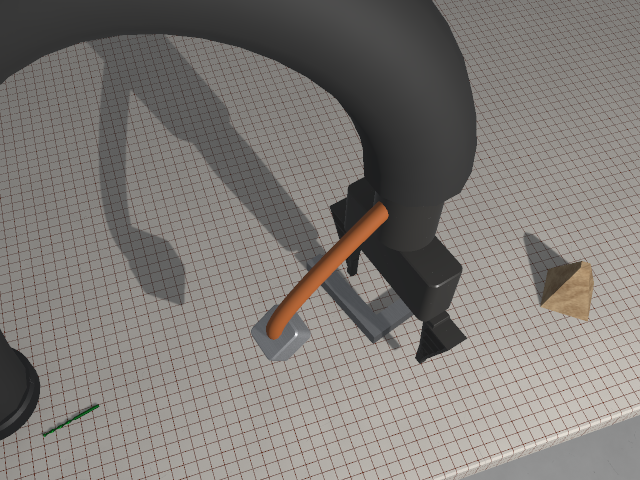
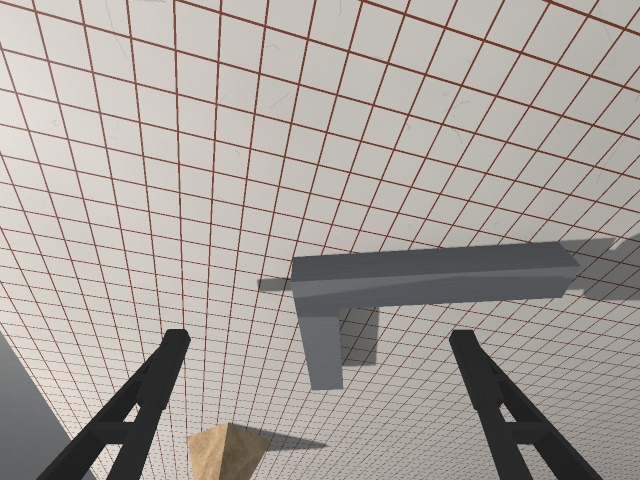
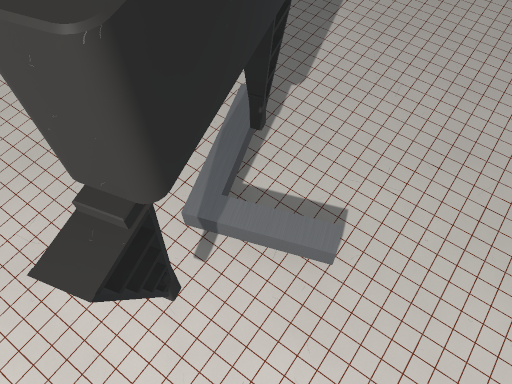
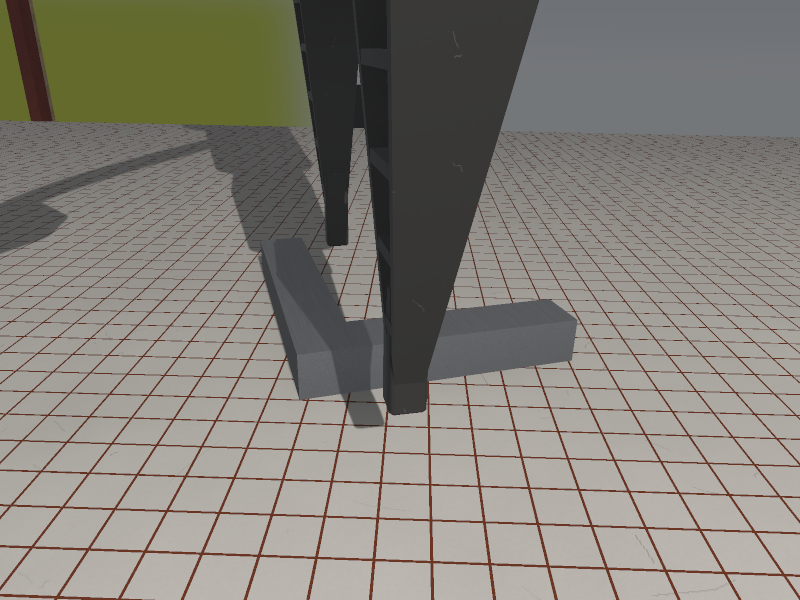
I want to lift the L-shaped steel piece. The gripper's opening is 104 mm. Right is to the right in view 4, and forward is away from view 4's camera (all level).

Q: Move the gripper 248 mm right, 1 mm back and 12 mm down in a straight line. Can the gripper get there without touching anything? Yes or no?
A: No
